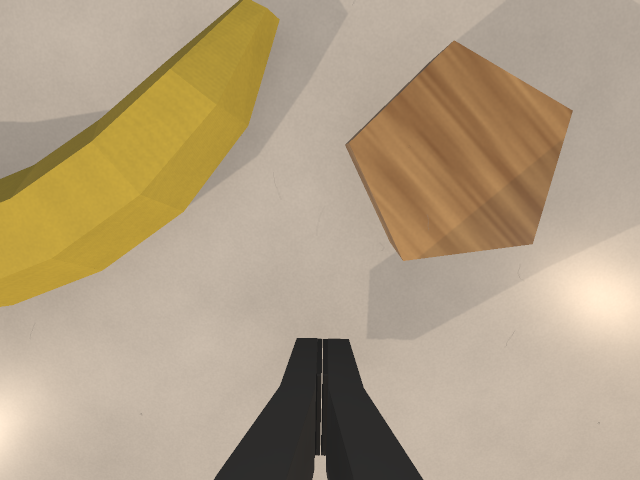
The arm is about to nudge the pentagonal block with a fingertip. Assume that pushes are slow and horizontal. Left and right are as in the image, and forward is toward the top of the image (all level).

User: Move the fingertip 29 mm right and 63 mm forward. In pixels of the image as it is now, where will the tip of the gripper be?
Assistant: (439, 140)

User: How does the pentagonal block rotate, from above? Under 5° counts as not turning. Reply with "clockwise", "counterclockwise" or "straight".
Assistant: clockwise
